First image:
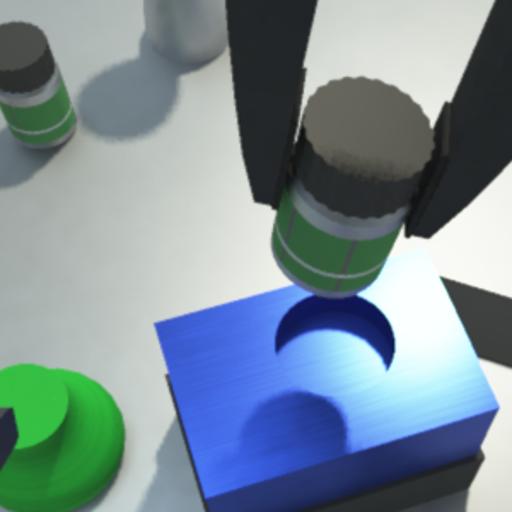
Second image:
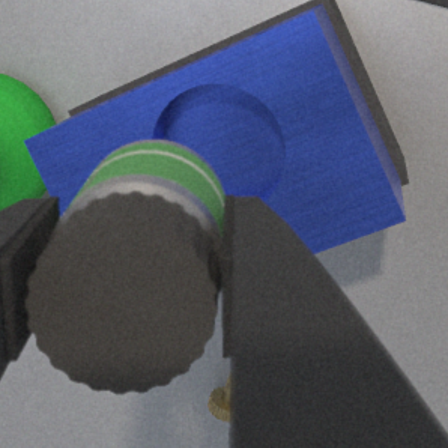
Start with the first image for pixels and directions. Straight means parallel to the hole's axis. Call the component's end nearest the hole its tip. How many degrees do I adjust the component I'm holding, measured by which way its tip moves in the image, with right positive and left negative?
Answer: 11°
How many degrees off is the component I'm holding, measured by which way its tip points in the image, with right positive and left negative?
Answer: -11°
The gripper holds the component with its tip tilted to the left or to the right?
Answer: The tip is tilted to the left.
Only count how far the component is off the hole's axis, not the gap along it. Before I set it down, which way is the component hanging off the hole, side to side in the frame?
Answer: Left
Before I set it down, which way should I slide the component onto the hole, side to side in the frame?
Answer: Right
